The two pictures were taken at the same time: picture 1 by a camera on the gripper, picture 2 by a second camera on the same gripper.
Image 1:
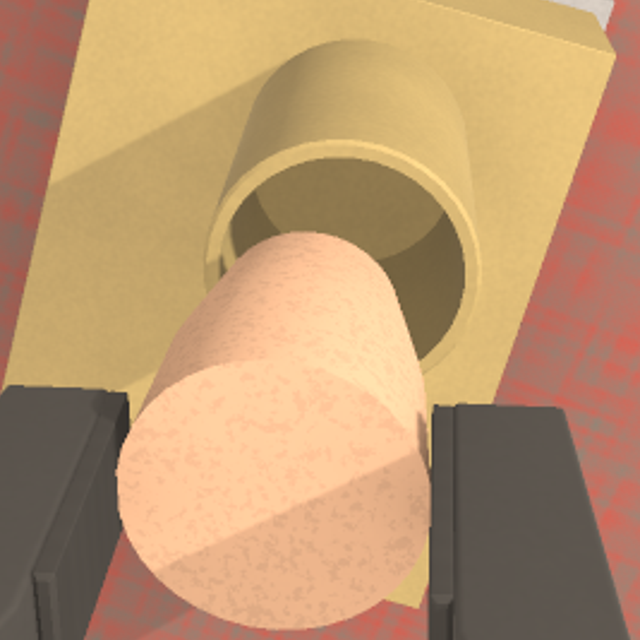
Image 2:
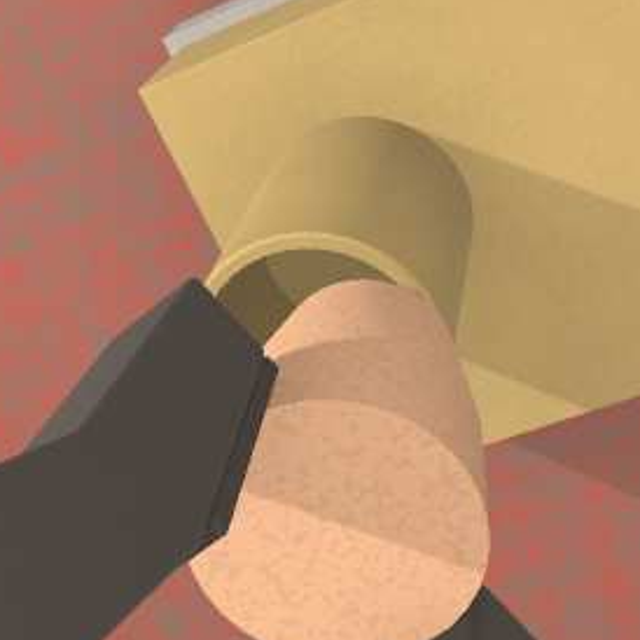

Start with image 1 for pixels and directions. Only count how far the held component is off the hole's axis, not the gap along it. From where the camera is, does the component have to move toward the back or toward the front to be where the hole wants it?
front
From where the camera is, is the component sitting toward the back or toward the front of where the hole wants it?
back
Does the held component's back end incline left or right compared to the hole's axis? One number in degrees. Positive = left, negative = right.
1
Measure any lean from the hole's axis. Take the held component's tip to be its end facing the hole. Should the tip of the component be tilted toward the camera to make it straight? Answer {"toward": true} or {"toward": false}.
{"toward": false}
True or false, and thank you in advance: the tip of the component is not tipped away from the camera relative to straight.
True
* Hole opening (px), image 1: (341, 274)
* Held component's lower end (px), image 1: (307, 315)
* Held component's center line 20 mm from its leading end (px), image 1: (286, 428)
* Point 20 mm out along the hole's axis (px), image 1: (330, 373)
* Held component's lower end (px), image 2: (367, 360)
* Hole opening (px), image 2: (316, 357)
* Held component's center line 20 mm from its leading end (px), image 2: (346, 468)
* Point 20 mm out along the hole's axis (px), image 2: (277, 464)
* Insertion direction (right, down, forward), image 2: [0.15, -0.36, 0.92]
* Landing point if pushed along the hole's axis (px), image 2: (367, 358)
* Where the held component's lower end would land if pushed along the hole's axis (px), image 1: (308, 312)
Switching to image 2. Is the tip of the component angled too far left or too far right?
Too far left
